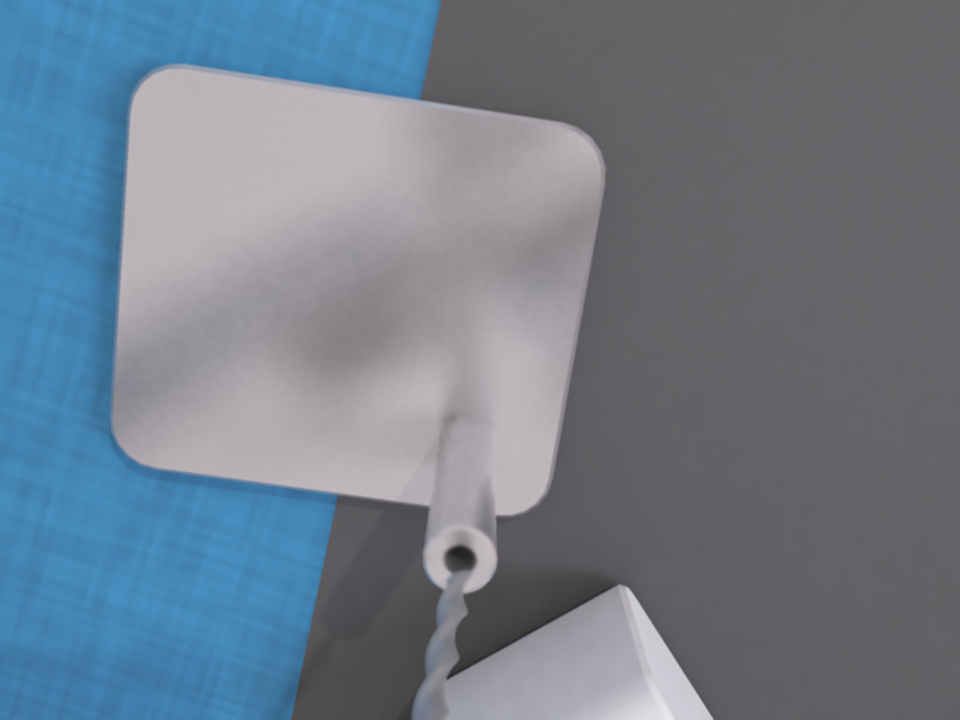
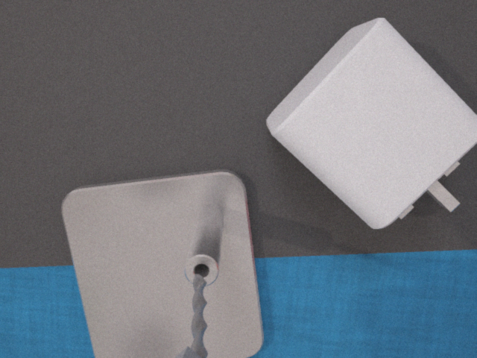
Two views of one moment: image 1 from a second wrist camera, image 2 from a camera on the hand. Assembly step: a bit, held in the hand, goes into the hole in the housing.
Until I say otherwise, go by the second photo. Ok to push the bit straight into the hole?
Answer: Not yet. Tilt the bit's tail end 5° to the left and 3° nearer to the camera, pivoting on its leading end. Then slide it straight in.
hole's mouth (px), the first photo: (459, 561)
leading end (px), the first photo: (459, 577)
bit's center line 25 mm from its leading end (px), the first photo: (431, 707)
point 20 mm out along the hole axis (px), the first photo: (455, 644)
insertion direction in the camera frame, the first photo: [0.00, -0.24, 0.97]
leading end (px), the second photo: (200, 278)
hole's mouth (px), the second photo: (201, 271)
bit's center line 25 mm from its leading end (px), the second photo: (199, 339)
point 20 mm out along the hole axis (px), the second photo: (194, 309)
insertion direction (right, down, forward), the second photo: [0.00, -0.24, 0.97]
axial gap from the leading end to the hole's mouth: 4.5 mm
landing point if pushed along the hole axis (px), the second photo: (201, 271)
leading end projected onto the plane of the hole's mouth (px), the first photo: (460, 561)
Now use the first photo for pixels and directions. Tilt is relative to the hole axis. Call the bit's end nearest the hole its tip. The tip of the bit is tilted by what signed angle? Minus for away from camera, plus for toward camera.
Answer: +3°
